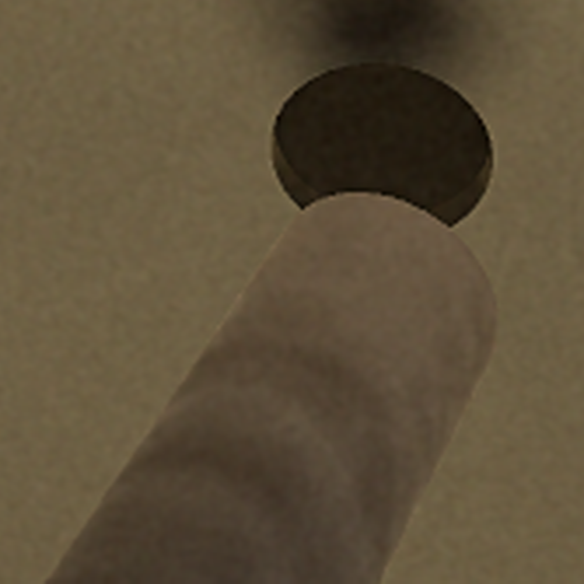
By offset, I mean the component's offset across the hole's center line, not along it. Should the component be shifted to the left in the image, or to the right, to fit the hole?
It should be shifted to the left.
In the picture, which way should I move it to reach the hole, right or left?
left
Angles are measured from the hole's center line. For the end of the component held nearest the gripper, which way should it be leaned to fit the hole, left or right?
right
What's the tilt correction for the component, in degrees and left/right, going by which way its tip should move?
16° left
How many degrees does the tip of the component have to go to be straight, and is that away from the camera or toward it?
7°, toward the camera
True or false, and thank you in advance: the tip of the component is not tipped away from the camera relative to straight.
False
